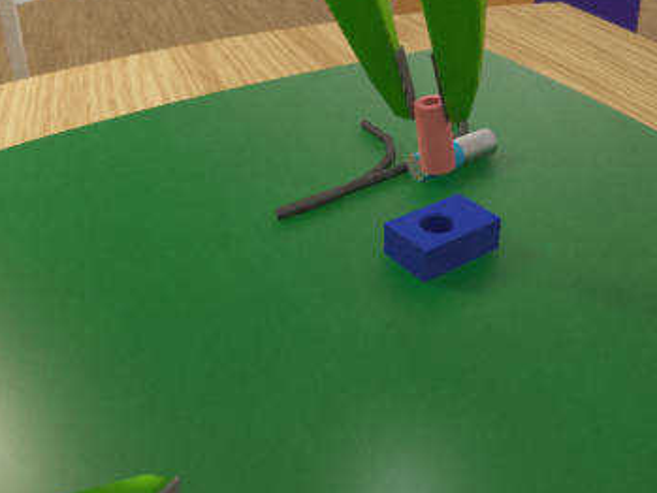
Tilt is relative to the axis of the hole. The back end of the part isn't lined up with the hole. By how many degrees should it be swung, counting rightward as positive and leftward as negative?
+7°

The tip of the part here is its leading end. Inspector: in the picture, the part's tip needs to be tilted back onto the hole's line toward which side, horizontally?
Left

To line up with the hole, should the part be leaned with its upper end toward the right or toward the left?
Its upper end should be leaned toward the right.
